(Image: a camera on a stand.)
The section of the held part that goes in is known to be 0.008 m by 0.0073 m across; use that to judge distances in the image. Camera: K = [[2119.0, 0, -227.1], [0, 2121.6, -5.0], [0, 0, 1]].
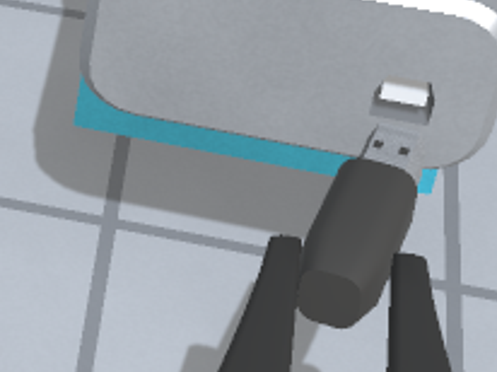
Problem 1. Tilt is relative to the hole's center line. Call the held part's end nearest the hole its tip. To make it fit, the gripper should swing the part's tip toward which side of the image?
Left
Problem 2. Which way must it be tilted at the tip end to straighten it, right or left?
left
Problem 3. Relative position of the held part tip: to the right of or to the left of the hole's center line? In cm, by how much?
0.07 cm left
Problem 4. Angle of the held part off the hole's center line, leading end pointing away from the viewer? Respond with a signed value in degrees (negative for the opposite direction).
5
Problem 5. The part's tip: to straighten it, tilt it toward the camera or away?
Toward, by 5°.
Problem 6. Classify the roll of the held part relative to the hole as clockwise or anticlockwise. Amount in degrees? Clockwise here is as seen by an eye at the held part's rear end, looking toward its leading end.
4° anticlockwise
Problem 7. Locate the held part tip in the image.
(396, 147)
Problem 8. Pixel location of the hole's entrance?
(403, 99)
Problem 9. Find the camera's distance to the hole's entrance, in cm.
31.8 cm
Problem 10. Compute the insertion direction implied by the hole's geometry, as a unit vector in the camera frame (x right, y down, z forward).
[0.25, -0.57, 0.78]
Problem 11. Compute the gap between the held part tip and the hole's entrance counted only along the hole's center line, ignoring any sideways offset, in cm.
1.12
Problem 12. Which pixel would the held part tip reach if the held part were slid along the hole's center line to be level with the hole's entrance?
(398, 98)
